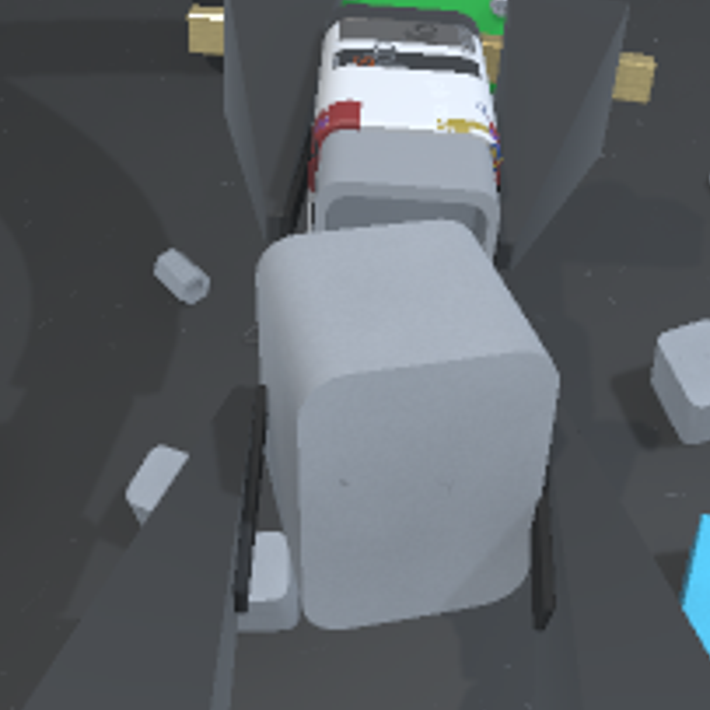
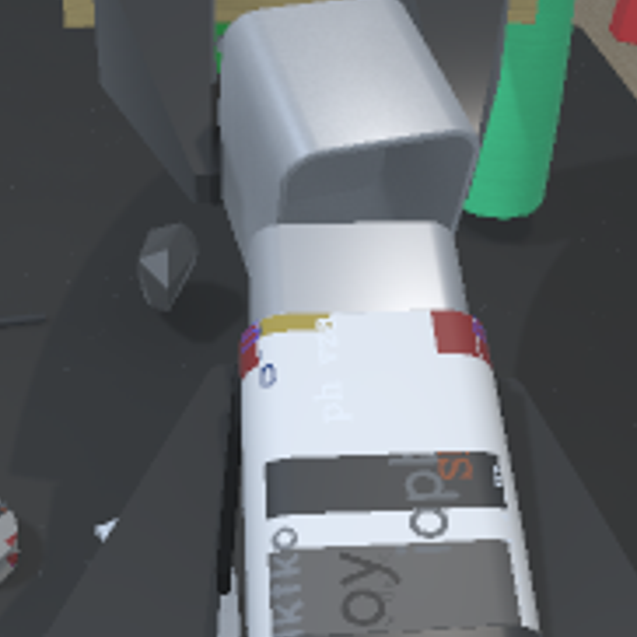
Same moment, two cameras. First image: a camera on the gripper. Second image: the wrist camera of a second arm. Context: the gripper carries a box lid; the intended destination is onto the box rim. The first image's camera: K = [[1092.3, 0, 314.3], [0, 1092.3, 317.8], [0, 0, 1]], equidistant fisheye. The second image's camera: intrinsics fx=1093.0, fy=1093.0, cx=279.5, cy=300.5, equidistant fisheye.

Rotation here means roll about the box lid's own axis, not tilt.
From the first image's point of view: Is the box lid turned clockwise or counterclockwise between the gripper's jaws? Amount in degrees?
counterclockwise, 3°
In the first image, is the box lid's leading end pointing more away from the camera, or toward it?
away
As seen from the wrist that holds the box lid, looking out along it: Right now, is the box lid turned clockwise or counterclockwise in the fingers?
counterclockwise
